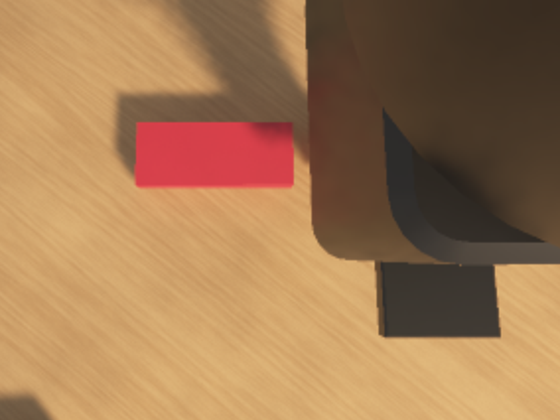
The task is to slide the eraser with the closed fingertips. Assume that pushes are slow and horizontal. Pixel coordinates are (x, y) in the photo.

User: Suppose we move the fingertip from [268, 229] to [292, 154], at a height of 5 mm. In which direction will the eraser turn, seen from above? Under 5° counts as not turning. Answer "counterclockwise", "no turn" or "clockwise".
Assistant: counterclockwise

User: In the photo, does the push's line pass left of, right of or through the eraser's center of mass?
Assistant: Right of it

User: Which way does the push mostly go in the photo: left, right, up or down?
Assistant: up
